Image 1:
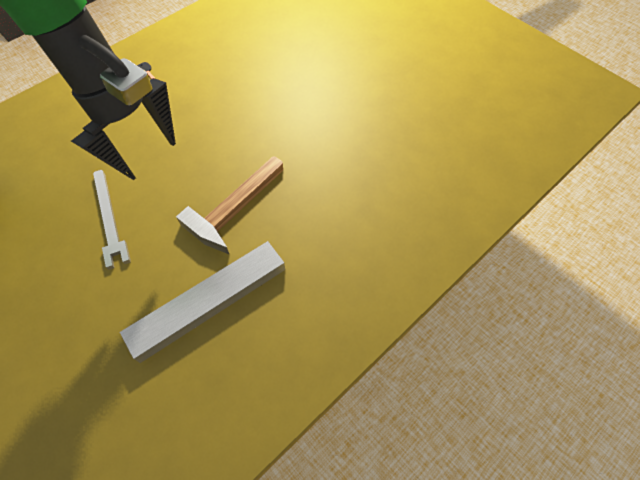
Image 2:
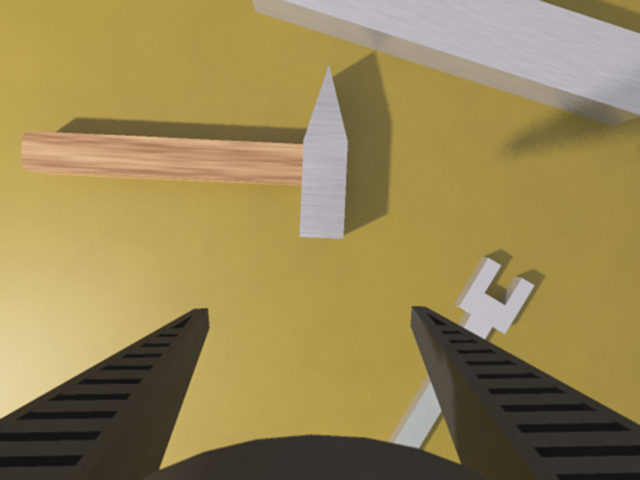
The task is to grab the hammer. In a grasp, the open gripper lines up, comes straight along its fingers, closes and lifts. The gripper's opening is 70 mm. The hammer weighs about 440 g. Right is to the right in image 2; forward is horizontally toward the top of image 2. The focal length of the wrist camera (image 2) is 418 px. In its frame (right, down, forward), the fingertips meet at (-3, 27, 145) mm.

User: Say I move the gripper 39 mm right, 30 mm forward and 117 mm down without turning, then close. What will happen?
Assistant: A finger hits the hammer on the way in.
